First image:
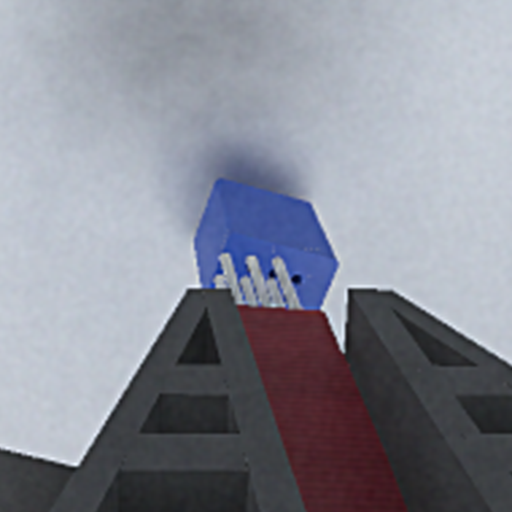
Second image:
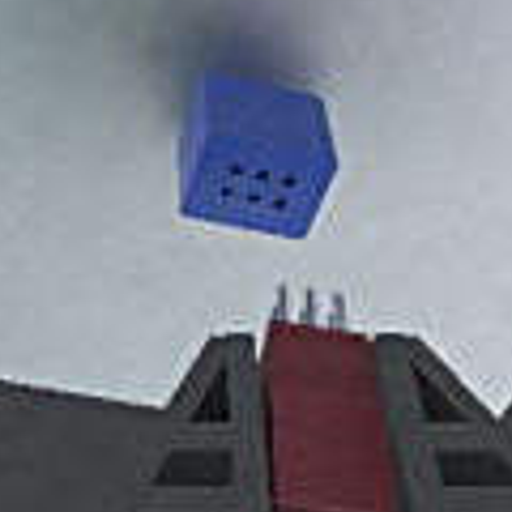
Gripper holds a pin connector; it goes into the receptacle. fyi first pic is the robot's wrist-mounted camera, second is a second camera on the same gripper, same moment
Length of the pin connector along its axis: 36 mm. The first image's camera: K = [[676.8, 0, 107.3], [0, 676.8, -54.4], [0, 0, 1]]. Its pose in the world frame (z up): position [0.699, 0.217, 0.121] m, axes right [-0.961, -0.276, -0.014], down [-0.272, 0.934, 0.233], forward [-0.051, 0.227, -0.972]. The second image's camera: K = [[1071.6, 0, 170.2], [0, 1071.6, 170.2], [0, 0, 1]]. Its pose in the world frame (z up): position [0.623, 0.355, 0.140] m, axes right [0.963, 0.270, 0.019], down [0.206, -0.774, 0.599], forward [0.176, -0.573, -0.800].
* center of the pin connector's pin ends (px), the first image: (248, 270)
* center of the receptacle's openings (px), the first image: (270, 284)
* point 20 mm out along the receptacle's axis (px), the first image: (307, 405)
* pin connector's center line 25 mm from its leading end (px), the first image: (315, 477)
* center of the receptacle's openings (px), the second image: (258, 188)
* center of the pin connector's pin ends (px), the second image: (306, 303)
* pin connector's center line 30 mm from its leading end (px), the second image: (323, 490)
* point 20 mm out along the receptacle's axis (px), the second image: (273, 301)
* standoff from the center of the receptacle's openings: 9.8 mm
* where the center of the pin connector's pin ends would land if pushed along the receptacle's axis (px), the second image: (297, 250)
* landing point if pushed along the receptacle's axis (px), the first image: (235, 222)

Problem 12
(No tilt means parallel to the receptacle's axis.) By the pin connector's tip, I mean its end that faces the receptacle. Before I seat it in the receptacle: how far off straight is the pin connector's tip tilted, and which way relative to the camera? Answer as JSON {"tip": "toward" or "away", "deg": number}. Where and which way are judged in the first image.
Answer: {"tip": "toward", "deg": 7}

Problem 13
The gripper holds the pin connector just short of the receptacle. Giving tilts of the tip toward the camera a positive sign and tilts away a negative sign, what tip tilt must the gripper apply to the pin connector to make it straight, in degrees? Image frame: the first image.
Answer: -7°

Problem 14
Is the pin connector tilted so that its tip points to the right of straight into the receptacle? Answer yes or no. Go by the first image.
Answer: no

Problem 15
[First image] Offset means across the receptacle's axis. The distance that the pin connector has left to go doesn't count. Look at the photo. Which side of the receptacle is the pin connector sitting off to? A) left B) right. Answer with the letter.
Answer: A

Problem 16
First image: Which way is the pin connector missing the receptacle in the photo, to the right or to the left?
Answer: It's missing it to the left.

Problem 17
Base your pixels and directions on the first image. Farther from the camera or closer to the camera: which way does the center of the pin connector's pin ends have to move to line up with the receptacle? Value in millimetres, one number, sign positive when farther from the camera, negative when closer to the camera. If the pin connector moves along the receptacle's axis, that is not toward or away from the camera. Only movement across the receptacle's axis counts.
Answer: 11.5

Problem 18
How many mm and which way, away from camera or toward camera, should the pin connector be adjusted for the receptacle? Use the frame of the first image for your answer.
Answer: 11.5 mm away from the camera.

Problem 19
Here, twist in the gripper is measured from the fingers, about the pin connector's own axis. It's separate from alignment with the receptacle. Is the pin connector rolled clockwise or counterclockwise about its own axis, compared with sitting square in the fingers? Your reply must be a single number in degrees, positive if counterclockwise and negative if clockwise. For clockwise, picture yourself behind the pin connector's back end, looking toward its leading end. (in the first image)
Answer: -9

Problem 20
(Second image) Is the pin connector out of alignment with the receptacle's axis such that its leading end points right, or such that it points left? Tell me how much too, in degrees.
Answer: right, 3 deg
